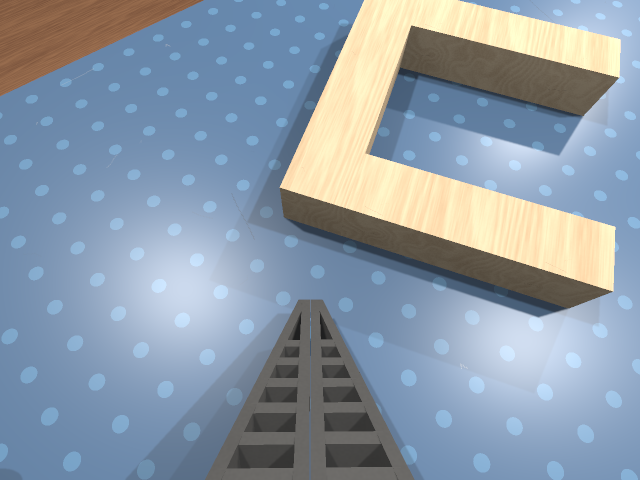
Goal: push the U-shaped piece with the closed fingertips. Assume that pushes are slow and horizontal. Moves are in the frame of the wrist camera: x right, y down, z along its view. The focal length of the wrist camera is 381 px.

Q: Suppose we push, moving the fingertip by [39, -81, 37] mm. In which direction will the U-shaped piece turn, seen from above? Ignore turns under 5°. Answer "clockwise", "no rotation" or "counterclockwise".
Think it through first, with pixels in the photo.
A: The push goes from [310, 309] to [400, 110].
In the photo, it goes mostly up.
The center of mass is at [434, 117].
The push's line passes left of the center of mass.
Pushing up, left of the center of mass, turns it clockwise.
Answer: clockwise
